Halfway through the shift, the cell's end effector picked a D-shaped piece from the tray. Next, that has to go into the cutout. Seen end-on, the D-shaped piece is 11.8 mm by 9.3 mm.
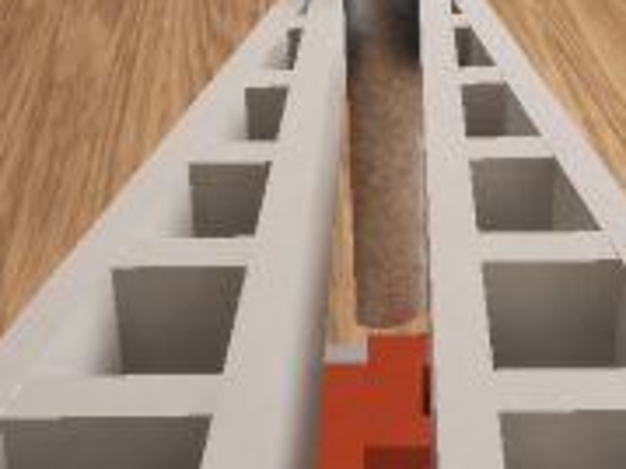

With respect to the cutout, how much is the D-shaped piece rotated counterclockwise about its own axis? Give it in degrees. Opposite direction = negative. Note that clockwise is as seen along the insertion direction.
0

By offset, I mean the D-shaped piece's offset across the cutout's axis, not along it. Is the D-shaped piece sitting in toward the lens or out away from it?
out

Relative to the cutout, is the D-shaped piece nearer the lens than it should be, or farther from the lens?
Farther
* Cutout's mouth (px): (447, 385)
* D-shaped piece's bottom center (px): (381, 301)
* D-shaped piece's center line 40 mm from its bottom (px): (373, 32)
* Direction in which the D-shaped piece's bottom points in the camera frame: [0.02, 0.94, 0.34]
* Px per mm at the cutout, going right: 7.4
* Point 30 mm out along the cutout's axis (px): (445, 191)
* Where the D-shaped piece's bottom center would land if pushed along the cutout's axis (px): (383, 358)
